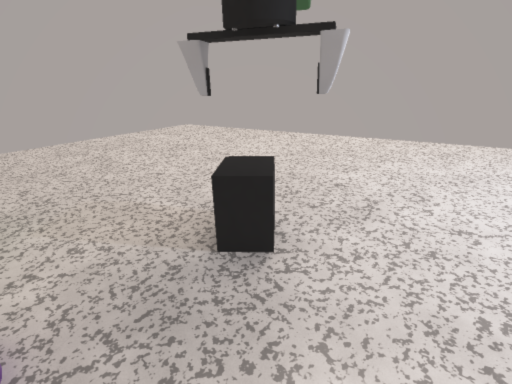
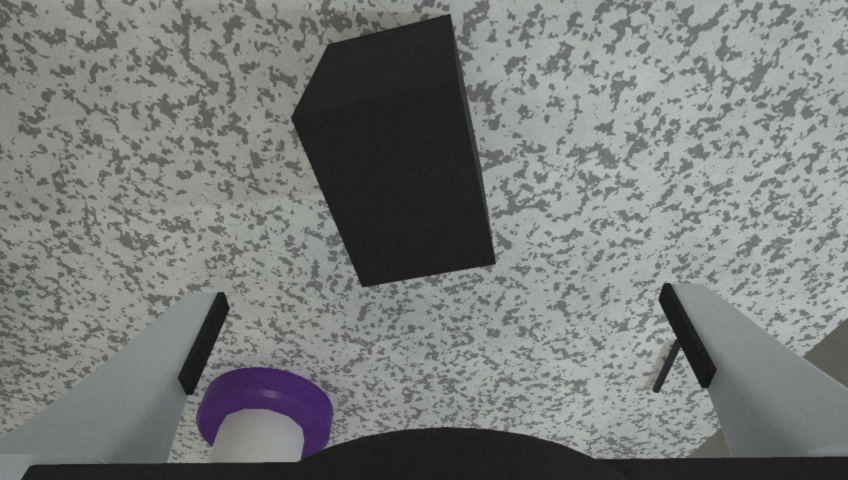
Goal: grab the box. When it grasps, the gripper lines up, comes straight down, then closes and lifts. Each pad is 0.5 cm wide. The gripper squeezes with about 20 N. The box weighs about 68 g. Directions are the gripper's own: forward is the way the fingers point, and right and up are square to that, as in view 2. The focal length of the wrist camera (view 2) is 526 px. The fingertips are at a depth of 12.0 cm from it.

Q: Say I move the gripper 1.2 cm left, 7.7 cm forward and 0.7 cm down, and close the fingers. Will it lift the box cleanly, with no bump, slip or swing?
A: Yes.

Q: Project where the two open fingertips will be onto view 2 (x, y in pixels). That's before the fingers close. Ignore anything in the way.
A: (266, 165) and (545, 157)

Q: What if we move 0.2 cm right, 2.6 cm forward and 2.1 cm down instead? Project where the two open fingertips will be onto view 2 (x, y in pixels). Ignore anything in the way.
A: (280, 289) and (618, 282)

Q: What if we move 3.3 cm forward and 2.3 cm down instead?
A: (279, 279) and (604, 272)

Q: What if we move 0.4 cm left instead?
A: (209, 299) and (640, 291)

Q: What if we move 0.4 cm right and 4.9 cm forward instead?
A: (288, 187) and (615, 178)

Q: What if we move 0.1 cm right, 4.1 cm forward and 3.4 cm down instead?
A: (294, 286) and (594, 280)

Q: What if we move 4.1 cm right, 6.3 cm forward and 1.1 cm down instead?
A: (412, 190) and (710, 183)

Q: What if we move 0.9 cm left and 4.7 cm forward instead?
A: (247, 192) and (576, 183)
